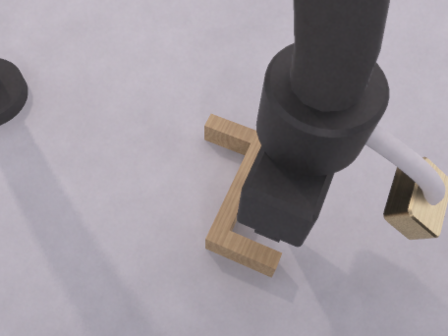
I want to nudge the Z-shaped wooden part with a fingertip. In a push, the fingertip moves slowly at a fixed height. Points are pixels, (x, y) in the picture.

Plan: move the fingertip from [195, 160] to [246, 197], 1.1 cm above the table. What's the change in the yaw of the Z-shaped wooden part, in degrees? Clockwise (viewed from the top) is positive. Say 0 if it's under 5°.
0
